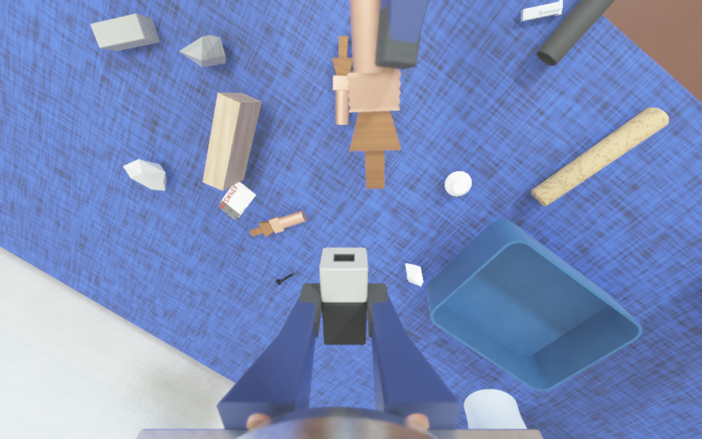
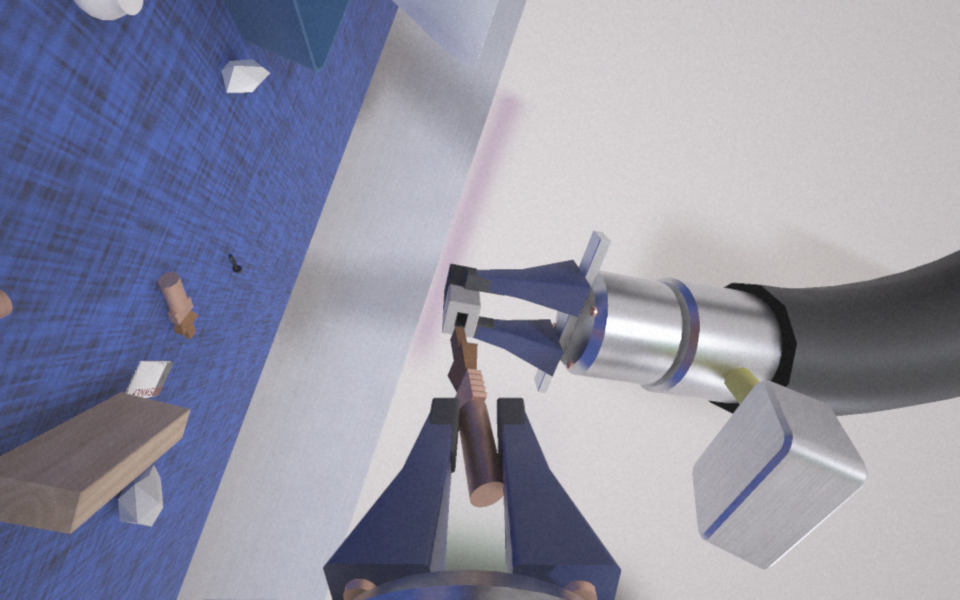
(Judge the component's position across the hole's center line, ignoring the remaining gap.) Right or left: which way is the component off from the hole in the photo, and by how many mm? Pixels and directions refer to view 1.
Right, 12.0 mm
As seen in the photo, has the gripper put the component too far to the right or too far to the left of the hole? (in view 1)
It has put it too far to the right.
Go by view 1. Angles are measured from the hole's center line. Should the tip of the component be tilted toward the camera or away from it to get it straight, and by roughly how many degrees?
Toward the camera, 8.1°
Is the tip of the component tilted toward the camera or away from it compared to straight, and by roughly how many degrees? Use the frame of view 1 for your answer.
Away from the camera, 8.1°
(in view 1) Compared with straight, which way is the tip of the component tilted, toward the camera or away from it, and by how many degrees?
Away from the camera, 8.1°
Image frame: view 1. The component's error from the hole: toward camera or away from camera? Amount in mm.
Away from camera, 5.0 mm.
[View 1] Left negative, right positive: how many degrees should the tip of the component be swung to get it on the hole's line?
-3.2°
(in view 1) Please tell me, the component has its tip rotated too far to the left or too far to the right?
Too far to the right.
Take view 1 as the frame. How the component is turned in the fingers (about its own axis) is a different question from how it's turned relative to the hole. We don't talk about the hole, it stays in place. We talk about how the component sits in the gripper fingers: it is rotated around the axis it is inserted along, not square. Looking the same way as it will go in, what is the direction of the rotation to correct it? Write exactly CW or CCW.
CCW
